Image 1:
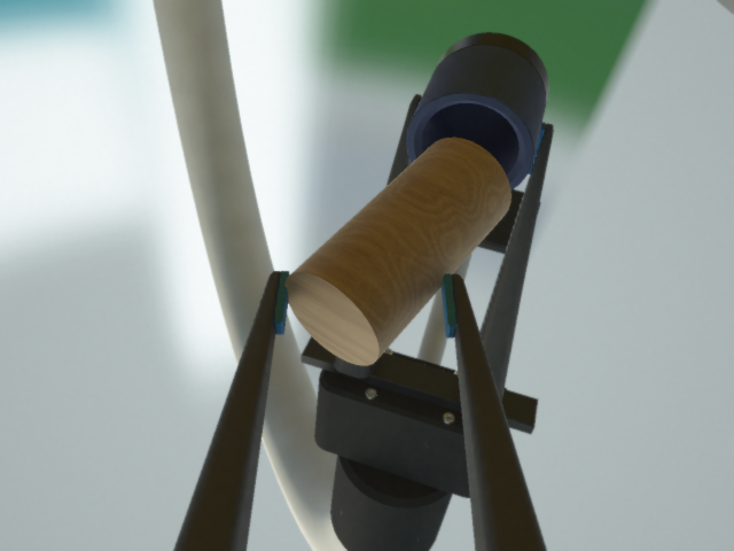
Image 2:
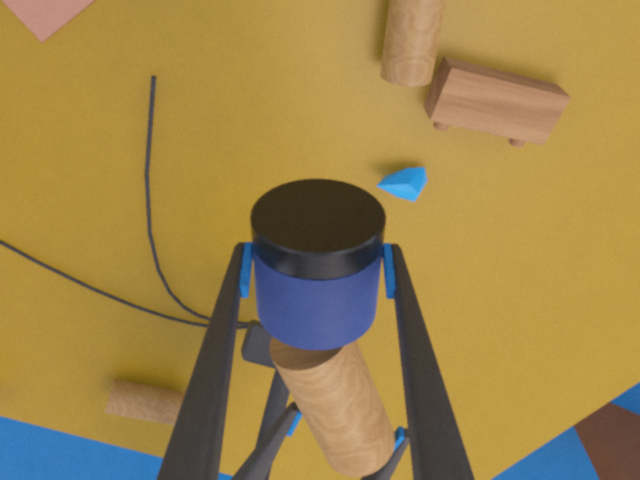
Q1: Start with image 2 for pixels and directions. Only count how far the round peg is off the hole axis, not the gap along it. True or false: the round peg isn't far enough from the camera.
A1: True
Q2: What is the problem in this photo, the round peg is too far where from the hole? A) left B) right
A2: A
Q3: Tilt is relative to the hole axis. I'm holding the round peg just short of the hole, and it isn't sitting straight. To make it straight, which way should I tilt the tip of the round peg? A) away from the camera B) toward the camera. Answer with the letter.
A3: B
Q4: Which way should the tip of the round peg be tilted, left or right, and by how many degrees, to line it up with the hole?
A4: Right, 20 degrees
